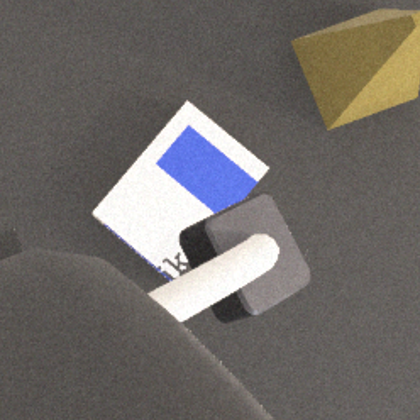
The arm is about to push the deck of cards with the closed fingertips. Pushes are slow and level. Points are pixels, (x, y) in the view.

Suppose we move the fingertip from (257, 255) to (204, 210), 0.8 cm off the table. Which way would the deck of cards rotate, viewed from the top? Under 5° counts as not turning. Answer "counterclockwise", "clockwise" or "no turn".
no turn
